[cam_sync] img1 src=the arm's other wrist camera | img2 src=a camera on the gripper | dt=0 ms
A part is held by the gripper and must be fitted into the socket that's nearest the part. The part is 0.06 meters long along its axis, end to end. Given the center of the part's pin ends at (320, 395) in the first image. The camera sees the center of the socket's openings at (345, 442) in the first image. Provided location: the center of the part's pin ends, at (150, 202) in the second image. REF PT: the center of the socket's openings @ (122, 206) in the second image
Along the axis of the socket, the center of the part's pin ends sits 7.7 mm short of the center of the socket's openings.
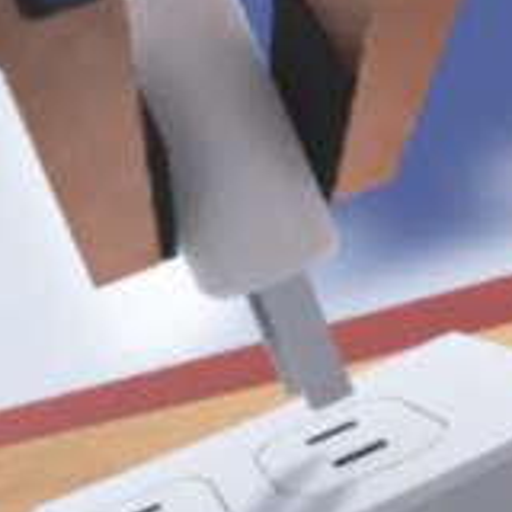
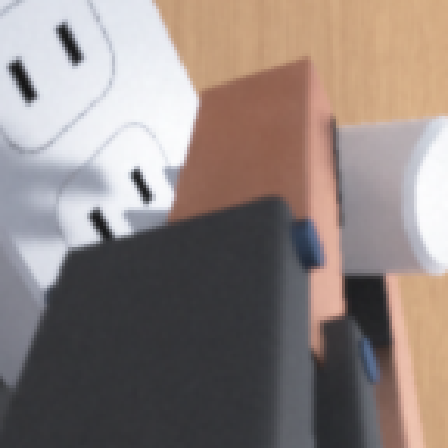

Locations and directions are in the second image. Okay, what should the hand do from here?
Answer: Swing the part's tail end 3 degrees toward the bottom of the picture, pivoting on its tip. Shift the part 1.0 mm toward the bottom of the picture and 0.5 mm further from the camera. Then push it straight in.
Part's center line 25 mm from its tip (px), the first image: (250, 229)
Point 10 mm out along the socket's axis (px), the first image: (322, 378)
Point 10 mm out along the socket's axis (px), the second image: (160, 209)
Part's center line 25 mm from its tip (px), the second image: (258, 201)
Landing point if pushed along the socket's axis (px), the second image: (120, 200)
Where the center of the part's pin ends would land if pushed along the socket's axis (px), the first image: (337, 445)
